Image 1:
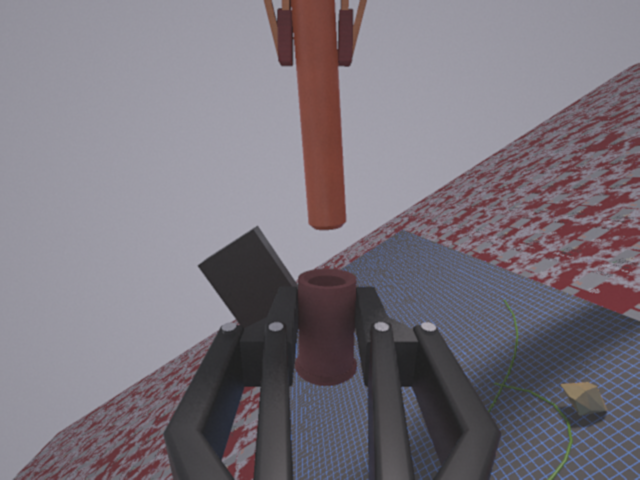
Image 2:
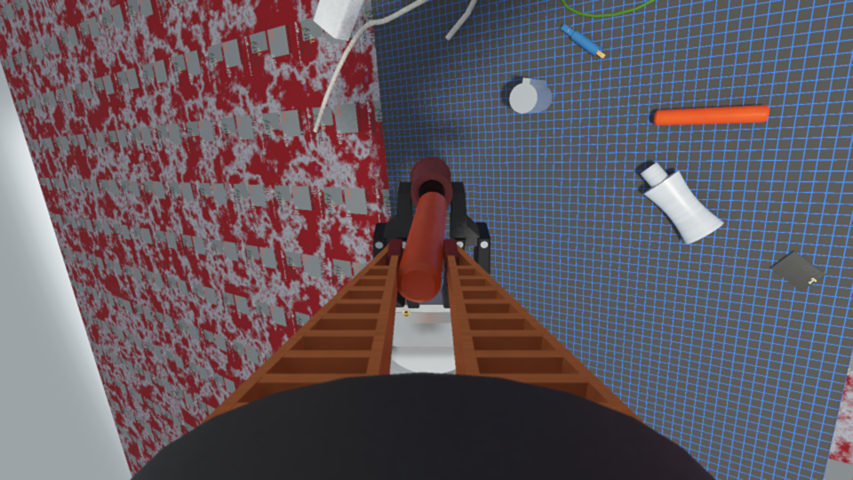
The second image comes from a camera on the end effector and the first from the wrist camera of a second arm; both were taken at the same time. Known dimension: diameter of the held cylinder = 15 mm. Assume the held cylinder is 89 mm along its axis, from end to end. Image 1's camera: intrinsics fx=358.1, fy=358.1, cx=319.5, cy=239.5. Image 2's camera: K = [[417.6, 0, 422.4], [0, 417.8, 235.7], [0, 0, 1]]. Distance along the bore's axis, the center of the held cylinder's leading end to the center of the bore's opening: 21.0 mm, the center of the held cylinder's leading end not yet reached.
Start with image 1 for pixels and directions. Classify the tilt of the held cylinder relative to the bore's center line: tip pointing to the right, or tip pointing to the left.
right
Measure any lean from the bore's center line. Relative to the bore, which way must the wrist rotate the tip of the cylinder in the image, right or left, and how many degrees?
Left, 4 degrees
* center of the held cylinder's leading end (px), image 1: (327, 227)
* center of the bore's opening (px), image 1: (327, 277)
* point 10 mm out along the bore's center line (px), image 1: (327, 254)
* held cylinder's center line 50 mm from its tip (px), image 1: (318, 90)
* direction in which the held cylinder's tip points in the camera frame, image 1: [0.07, 0.97, 0.24]
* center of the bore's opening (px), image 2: (431, 193)
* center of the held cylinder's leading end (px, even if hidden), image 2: (432, 204)
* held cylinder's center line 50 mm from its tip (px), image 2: (426, 240)
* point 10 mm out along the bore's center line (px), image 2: (432, 198)
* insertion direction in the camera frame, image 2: [0.00, -0.37, 0.93]
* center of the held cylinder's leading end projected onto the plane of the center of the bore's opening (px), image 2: (431, 193)
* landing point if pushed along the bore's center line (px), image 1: (327, 277)
